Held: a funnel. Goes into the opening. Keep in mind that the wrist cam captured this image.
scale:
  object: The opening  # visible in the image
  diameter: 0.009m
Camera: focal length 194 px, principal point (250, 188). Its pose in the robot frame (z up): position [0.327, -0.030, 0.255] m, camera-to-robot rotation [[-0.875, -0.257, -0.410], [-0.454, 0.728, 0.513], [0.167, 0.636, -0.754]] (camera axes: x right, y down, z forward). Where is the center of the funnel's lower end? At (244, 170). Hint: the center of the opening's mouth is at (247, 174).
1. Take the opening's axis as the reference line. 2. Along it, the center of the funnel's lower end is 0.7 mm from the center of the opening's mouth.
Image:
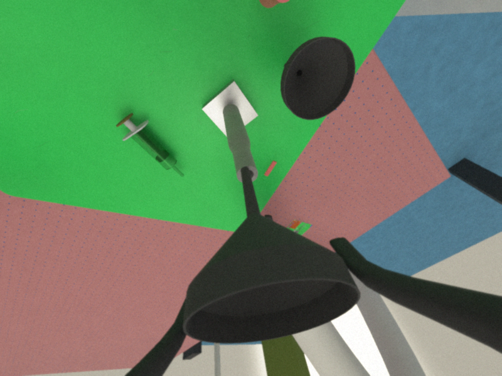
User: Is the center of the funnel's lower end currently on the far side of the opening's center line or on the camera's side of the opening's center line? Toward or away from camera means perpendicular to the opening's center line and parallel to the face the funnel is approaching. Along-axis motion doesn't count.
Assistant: camera's side
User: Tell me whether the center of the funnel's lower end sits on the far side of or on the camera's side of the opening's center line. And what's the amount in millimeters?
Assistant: 5 mm to the camera's side
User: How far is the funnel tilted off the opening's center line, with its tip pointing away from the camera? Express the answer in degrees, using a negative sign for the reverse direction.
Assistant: 0
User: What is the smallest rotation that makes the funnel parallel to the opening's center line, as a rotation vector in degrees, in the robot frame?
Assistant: [2, -1, 0]
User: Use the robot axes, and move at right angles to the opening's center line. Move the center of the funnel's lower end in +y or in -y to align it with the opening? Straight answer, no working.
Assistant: +y
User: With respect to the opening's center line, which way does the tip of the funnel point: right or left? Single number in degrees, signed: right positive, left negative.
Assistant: 2
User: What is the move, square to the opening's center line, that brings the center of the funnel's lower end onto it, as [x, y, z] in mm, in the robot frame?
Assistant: [-3.9, 3.5, 0.0]
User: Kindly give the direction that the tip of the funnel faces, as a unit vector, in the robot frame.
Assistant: [-0.02, -0.03, -1.00]
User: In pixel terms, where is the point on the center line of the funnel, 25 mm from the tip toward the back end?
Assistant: (249, 194)
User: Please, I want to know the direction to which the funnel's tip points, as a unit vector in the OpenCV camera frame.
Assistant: [-0.14, -0.65, 0.75]
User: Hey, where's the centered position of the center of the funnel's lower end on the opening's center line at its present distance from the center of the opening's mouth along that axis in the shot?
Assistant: (247, 175)
